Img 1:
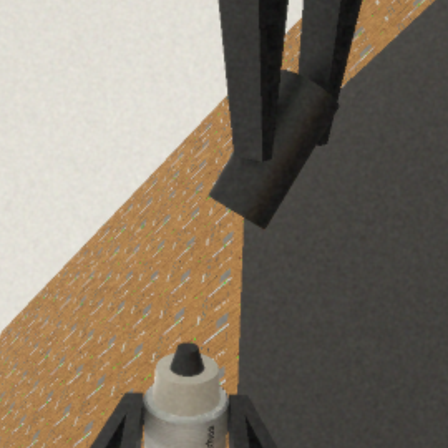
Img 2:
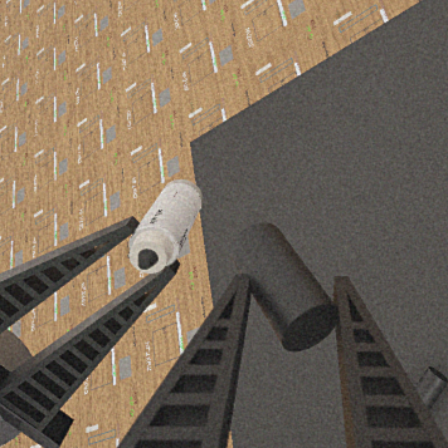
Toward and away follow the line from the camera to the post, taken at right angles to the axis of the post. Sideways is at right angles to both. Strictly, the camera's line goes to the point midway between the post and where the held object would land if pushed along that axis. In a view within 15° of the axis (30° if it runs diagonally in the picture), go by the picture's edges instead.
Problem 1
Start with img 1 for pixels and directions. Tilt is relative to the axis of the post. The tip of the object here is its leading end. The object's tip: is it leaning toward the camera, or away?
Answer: toward
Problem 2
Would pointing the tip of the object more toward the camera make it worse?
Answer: Yes
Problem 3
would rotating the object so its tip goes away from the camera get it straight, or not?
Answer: yes
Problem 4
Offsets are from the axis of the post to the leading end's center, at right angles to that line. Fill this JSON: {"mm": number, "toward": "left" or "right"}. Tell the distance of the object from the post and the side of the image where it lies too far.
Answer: {"mm": 9.8, "toward": "right"}
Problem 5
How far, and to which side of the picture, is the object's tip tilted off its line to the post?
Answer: 28° to the left
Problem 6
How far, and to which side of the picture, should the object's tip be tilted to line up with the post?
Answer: 28° to the right
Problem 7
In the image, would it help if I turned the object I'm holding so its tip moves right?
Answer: Yes
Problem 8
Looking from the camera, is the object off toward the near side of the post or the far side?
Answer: Far side
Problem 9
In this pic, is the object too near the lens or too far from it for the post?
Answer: Too far
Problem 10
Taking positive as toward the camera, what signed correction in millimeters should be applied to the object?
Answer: +43.2 mm
